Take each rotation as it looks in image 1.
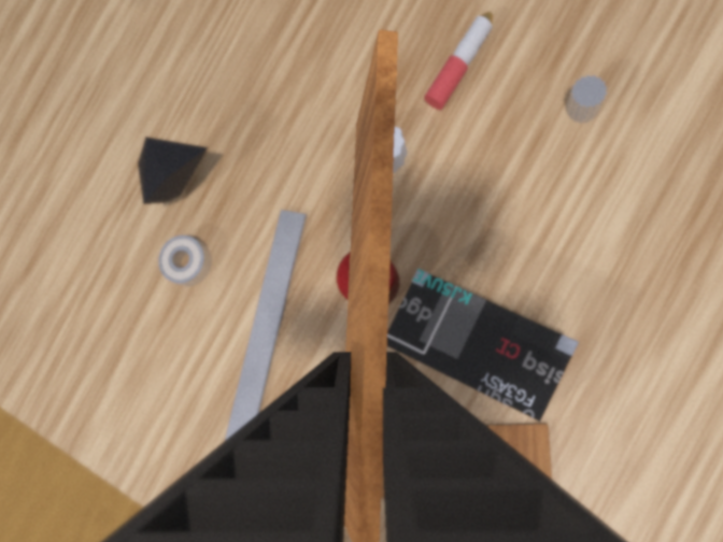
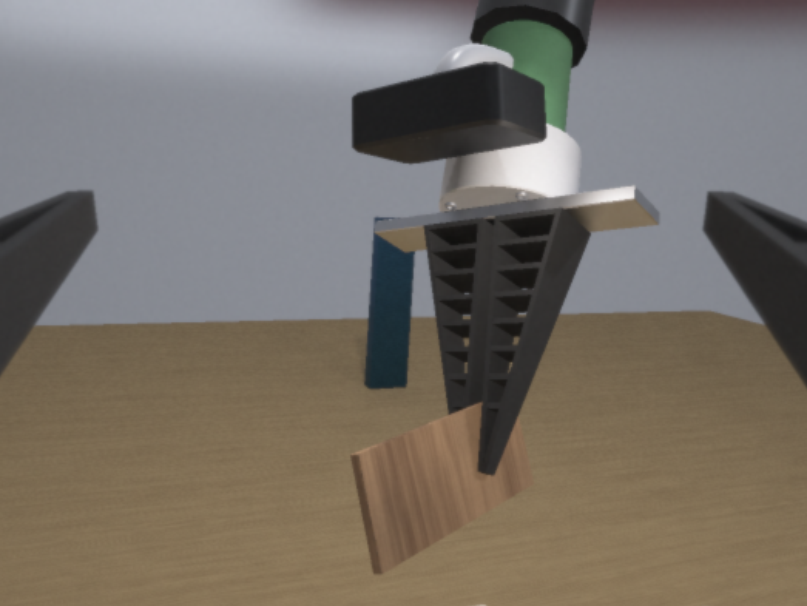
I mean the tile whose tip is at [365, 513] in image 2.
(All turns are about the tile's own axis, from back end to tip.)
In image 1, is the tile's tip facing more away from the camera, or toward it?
away
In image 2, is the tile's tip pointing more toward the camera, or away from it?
toward
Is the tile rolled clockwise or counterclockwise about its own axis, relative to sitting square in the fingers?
clockwise
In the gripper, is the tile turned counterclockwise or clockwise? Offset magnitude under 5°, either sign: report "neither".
clockwise
